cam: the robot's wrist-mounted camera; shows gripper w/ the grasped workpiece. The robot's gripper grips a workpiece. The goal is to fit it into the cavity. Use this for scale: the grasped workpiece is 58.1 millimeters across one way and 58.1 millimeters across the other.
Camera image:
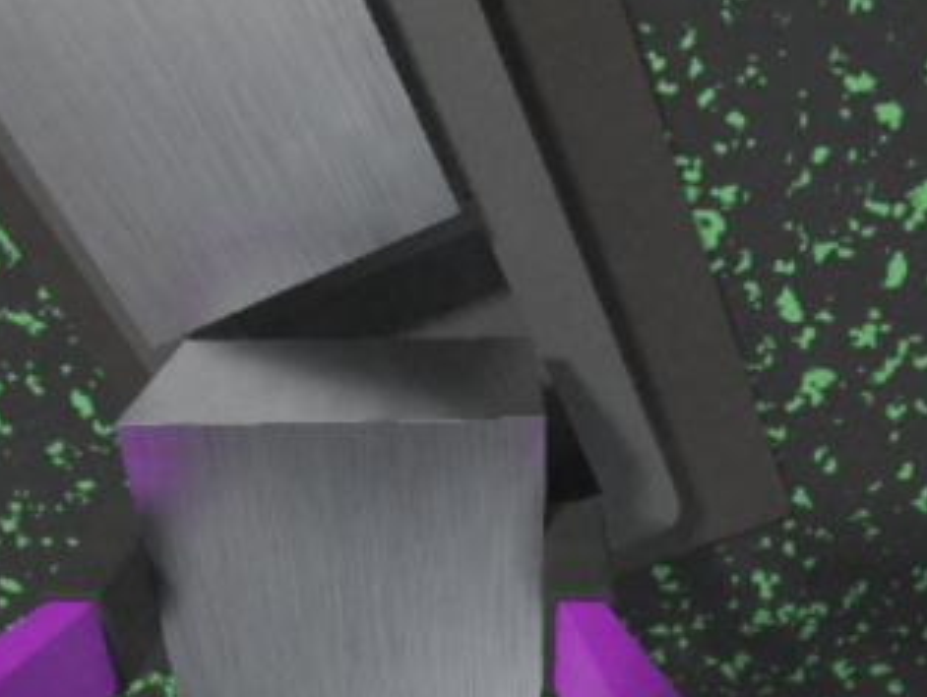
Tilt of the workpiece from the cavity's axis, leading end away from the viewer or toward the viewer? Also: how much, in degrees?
away, 1°
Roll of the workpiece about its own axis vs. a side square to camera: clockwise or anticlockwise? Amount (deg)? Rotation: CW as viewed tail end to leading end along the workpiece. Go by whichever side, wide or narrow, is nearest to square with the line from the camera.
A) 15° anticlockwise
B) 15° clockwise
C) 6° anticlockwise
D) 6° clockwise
A
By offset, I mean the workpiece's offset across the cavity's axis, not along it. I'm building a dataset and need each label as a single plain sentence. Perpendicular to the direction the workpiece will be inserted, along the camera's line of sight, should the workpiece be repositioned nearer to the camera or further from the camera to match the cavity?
It should be repositioned nearer to the camera.
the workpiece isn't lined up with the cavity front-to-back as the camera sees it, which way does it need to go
forward, toward the camera
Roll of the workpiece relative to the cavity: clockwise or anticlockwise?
clockwise
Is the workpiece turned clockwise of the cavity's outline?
Yes.
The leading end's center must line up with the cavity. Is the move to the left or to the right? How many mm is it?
right, 3.0 mm
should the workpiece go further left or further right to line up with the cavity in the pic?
further right
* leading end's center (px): (373, 488)
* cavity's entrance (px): (406, 425)
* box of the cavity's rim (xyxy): [193, 225, 602, 587]
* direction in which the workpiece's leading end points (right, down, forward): [-0.03, -0.46, 0.89]
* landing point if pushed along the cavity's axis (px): (384, 449)
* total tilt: 2°
